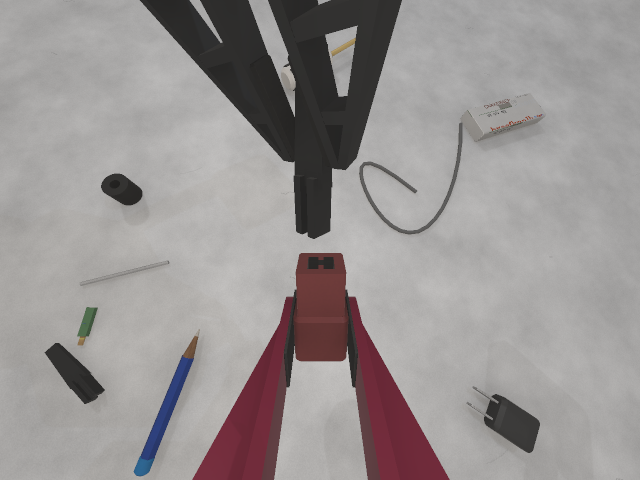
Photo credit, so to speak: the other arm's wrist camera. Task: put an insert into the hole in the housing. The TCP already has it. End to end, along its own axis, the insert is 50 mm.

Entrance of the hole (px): (320, 262)
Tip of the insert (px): (313, 232)
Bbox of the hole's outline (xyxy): [307, 257, 334, 268]
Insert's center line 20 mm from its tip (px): (312, 171)
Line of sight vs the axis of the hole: 63°
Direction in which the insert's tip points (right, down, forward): [-0.01, 0.89, 0.45]
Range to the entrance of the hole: 8.4 cm
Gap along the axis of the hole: 11.2 mm
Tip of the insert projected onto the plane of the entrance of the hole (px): (313, 261)
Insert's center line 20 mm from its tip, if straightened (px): (312, 170)
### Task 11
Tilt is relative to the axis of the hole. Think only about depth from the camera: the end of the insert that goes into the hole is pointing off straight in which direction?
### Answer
Away from the camera
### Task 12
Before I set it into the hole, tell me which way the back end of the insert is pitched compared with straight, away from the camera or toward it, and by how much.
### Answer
Toward the camera by 5°
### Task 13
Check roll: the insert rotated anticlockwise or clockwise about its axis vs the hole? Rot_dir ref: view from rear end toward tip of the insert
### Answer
Clockwise
